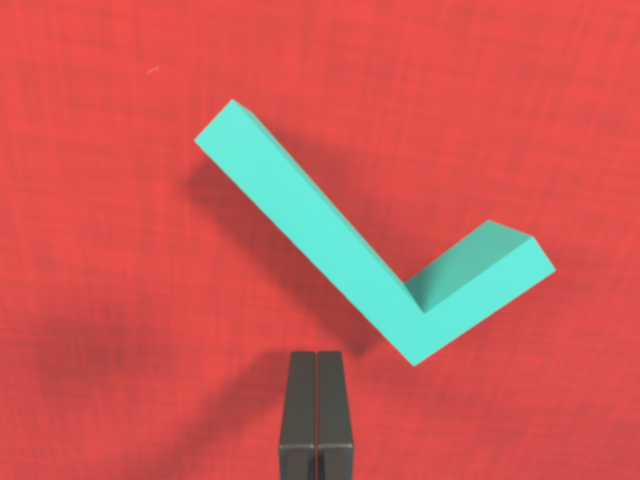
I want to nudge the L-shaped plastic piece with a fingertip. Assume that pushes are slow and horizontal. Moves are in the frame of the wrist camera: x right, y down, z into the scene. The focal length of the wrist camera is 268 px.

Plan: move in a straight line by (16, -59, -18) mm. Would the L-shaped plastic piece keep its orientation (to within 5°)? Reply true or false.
false
